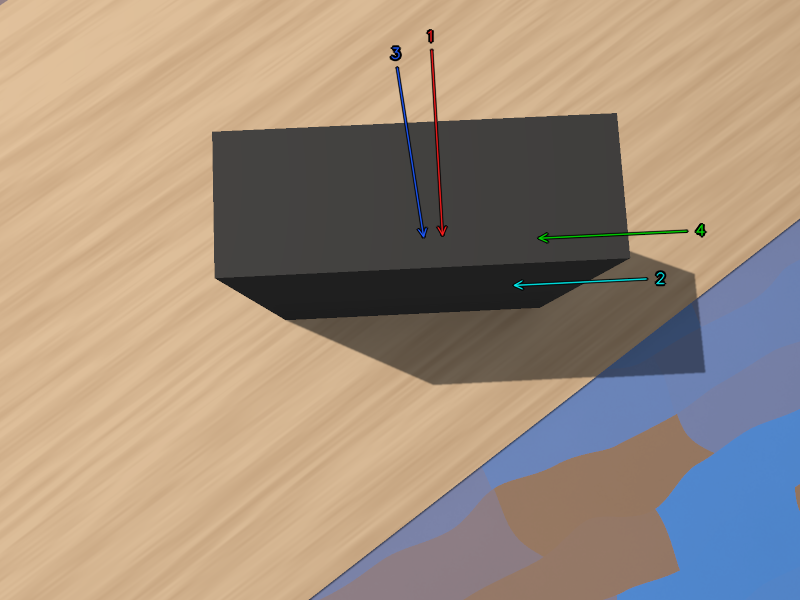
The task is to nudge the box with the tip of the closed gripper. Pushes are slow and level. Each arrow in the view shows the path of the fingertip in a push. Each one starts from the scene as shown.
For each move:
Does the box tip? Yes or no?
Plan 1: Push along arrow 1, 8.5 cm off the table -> Yes
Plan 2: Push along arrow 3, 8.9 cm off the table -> Yes
